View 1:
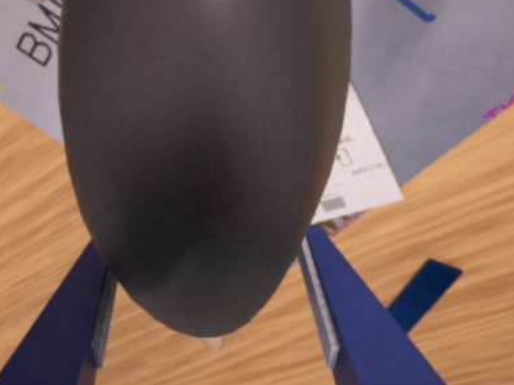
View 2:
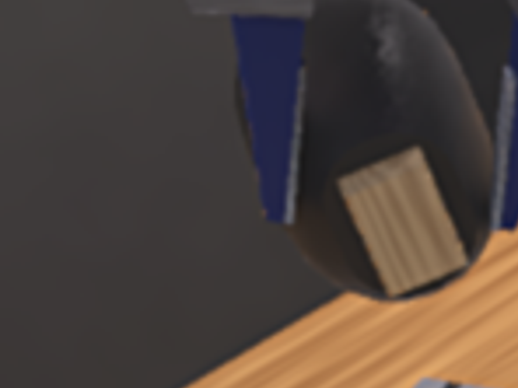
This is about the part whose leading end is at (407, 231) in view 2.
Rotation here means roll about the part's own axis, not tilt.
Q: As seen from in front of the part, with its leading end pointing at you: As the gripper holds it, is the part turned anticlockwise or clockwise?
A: Anticlockwise
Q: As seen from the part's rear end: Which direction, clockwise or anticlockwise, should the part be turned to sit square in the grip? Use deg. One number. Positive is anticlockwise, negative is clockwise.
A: +27
